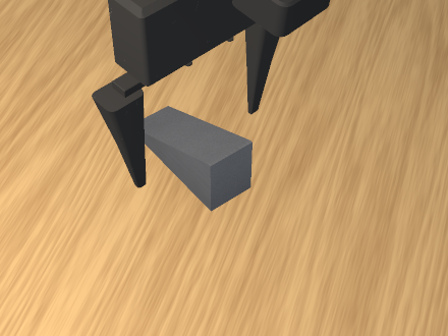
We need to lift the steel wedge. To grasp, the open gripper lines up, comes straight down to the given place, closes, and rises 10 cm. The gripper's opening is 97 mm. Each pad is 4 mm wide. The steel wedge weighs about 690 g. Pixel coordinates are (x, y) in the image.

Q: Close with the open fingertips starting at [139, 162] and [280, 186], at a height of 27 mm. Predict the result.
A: It slips out as the fingers close.
